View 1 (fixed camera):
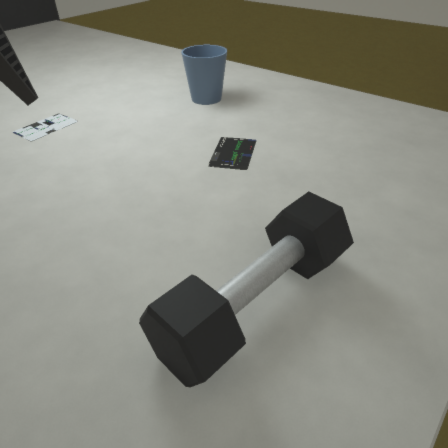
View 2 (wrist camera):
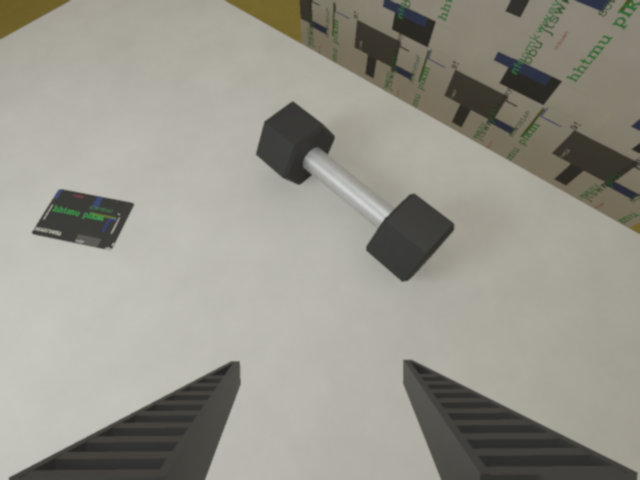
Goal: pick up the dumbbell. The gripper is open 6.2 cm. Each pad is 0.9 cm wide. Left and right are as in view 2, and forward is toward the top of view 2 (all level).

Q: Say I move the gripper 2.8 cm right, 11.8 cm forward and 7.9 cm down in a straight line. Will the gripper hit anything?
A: No
